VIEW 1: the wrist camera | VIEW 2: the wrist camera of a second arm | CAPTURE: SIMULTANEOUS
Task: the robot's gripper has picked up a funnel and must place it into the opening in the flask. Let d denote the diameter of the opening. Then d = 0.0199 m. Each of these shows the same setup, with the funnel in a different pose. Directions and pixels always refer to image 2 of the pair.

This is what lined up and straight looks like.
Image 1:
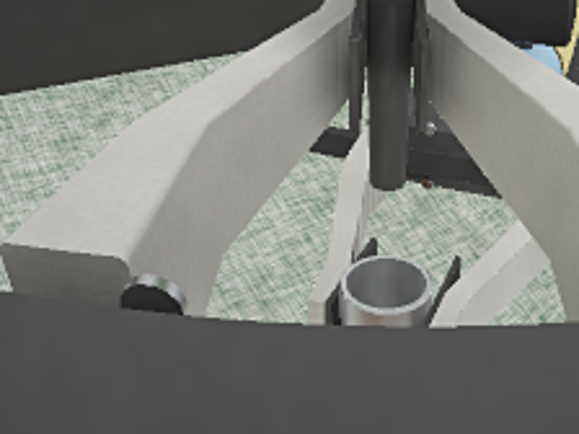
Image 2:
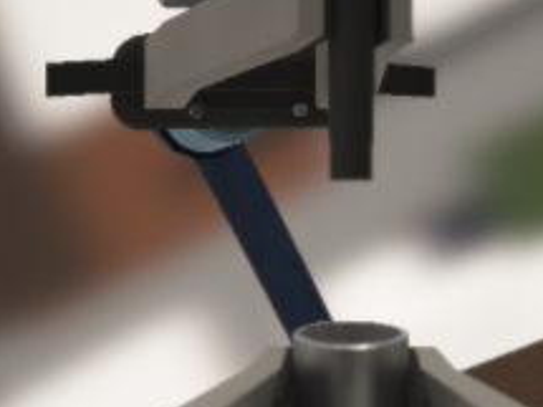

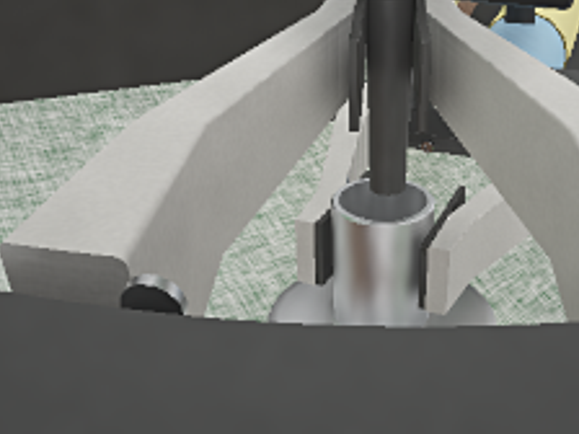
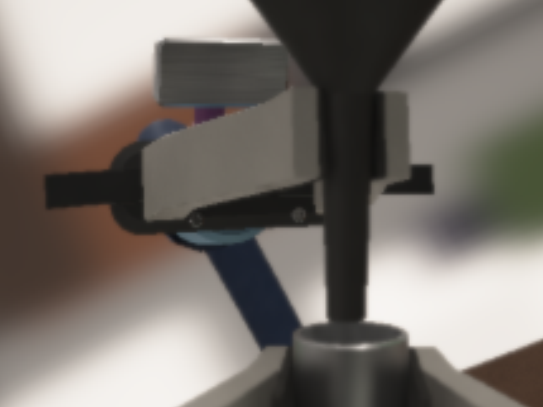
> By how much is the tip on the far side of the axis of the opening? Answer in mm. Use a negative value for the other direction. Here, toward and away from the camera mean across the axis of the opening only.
-0.4
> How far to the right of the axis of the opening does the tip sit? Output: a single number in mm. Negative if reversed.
-0.9
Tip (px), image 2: (346,318)

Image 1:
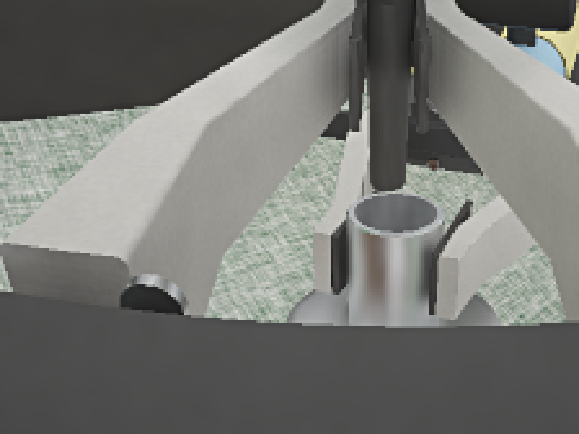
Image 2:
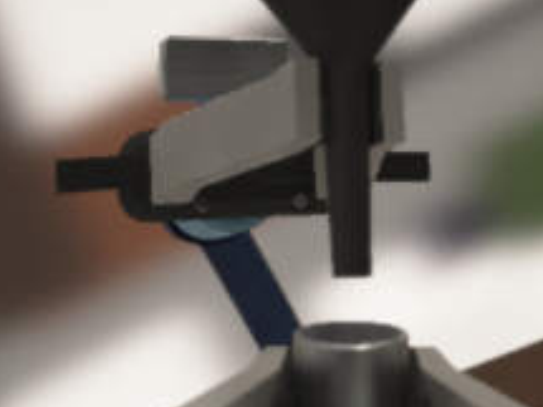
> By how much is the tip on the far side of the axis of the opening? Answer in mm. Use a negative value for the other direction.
5.2
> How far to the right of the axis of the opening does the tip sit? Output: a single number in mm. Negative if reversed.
0.2
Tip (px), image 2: (352,277)

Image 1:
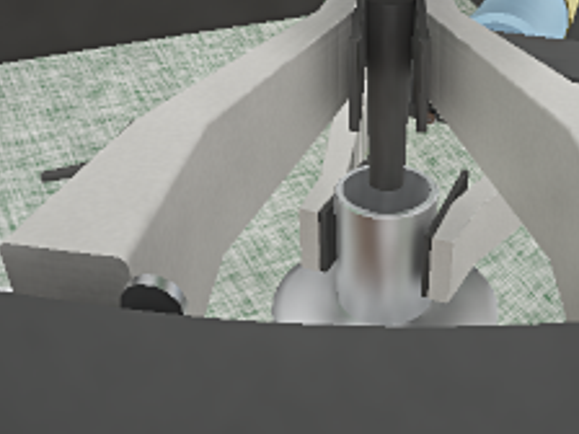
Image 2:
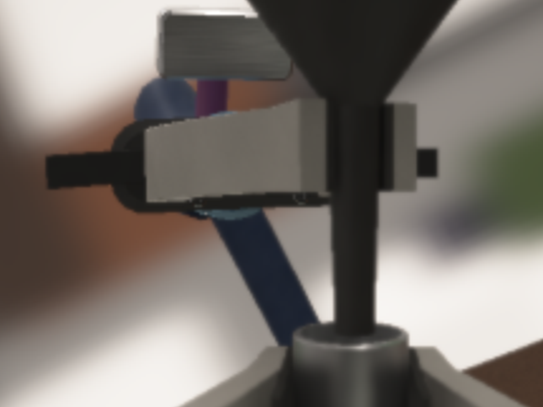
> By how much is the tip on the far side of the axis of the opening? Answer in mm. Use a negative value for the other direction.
-1.9
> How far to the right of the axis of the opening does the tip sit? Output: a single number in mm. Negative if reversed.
0.8
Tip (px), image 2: (355,332)
